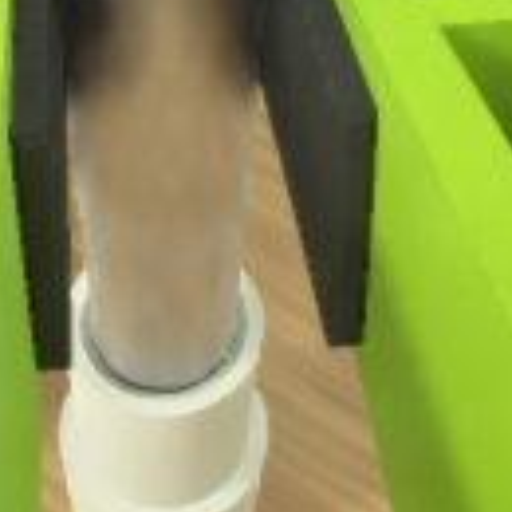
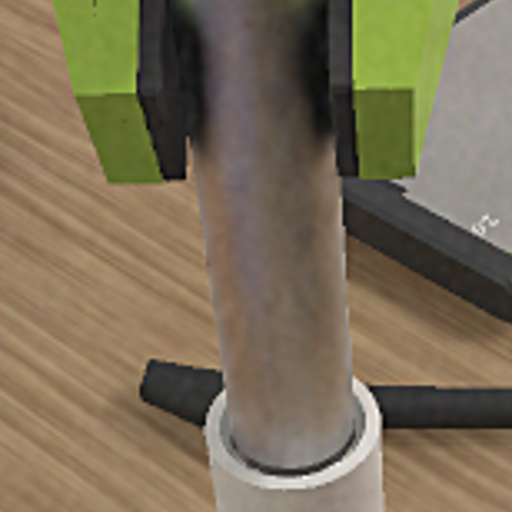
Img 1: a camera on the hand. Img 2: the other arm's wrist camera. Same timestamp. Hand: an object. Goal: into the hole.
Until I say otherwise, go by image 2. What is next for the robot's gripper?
It's lined up and straight, so push it straight in.
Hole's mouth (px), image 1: [163, 322]
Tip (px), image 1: [163, 322]
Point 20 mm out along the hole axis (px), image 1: [162, 196]
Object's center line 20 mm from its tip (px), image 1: [163, 196]
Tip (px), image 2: [292, 421]
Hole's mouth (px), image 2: [292, 423]
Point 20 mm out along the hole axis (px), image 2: [276, 257]
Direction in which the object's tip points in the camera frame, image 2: [-0.01, 0.70, 0.72]
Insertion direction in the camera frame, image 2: [-0.01, 0.70, 0.72]
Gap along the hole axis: 0.000 m
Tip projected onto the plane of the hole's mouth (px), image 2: [292, 422]
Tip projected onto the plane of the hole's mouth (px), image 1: [163, 323]
